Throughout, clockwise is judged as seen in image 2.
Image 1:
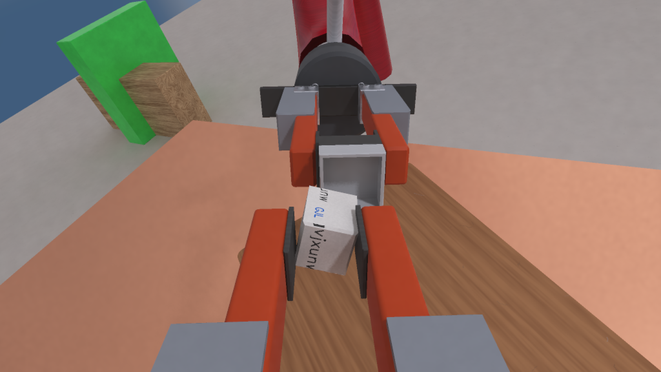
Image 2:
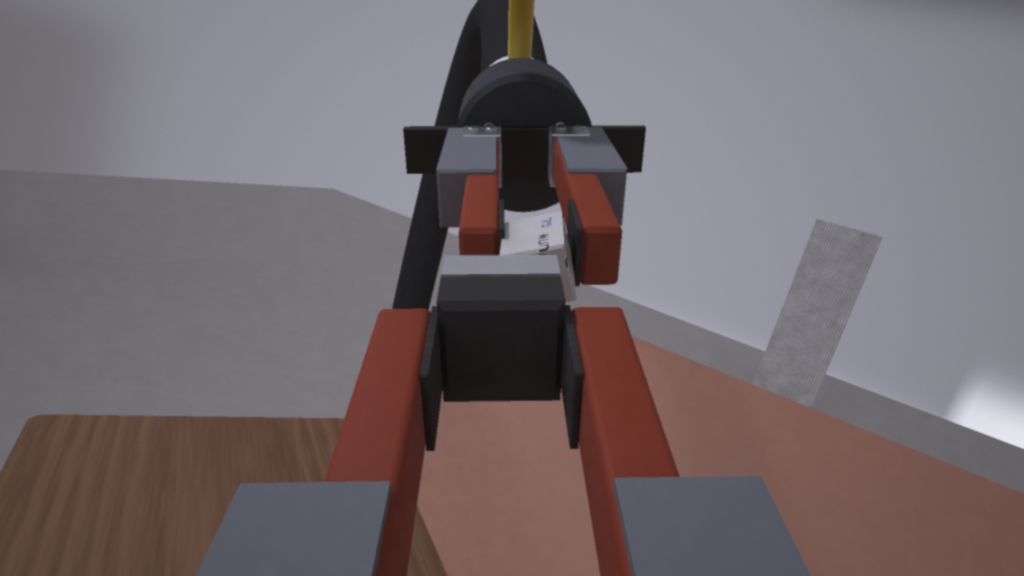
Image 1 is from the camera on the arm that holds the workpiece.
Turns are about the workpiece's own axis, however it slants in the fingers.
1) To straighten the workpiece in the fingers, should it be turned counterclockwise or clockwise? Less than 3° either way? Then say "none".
clockwise
